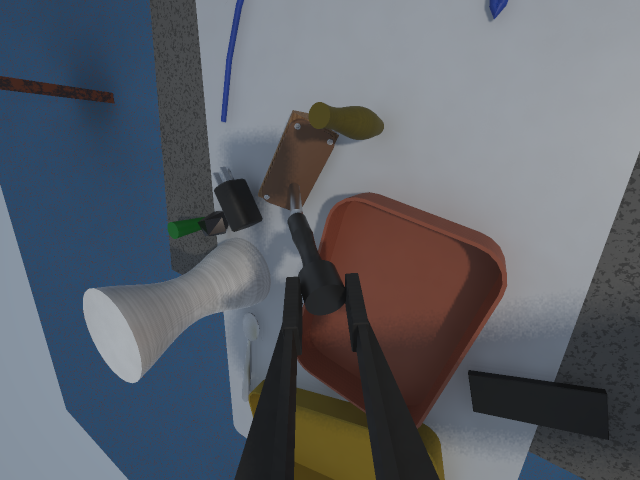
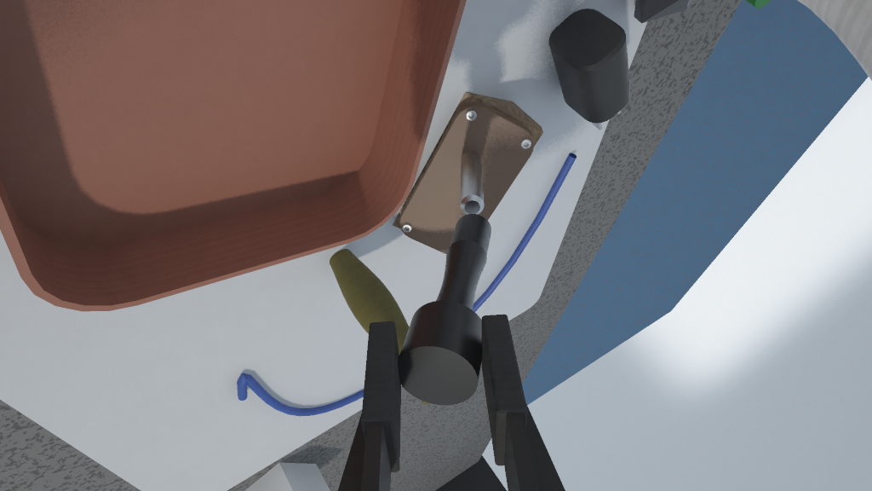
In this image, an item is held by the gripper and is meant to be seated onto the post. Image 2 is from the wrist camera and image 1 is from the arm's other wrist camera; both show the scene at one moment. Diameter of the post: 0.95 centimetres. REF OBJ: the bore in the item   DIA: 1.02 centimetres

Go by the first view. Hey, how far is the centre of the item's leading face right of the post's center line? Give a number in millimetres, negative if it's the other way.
-0.4

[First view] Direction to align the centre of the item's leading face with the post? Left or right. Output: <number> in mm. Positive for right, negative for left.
0.4

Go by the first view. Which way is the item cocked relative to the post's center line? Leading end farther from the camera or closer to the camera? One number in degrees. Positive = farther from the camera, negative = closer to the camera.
0.3
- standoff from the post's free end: 11.6 mm

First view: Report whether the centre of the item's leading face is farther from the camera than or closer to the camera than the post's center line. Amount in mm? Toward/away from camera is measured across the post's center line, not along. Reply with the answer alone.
closer, 2.9 mm

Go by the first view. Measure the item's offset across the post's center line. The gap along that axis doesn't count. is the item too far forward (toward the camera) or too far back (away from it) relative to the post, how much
too far forward, 2.9 mm
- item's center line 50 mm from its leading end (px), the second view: (452, 314)
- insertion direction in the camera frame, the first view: [-0.12, -0.61, 0.78]
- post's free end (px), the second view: (472, 207)
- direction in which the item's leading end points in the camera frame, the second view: [0.19, -0.56, 0.81]
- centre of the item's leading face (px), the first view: (296, 220)
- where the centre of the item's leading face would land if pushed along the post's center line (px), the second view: (473, 213)
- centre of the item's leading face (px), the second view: (473, 229)
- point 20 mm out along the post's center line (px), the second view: (473, 234)

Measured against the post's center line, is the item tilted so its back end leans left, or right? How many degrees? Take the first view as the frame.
right, 8.4°

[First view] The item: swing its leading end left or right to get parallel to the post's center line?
right
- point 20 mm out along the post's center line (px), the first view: (298, 230)
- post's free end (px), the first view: (296, 215)
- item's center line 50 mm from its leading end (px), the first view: (314, 266)
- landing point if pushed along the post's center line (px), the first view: (296, 212)
